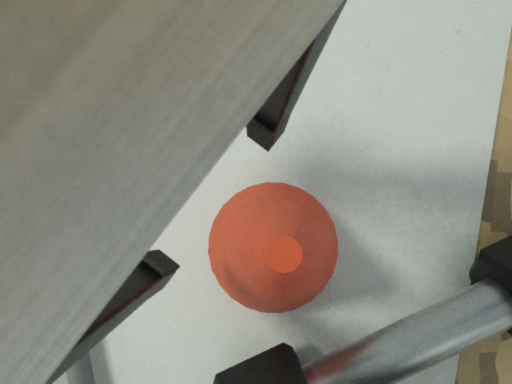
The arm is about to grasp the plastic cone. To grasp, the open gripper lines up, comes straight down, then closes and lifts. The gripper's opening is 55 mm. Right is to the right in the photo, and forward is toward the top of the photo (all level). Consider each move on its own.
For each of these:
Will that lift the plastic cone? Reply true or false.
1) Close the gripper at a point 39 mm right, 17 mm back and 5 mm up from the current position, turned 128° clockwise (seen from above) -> false
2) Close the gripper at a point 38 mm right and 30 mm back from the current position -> false
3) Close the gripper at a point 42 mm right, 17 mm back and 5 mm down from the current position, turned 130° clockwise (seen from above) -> false
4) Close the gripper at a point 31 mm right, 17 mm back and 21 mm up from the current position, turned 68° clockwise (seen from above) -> true
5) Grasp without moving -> false
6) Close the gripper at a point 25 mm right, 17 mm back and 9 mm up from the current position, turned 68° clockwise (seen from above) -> true
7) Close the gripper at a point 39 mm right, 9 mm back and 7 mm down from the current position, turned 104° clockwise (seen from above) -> false
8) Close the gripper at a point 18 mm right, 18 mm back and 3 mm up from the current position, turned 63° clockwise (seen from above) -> true
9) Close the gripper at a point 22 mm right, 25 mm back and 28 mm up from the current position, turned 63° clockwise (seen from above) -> false
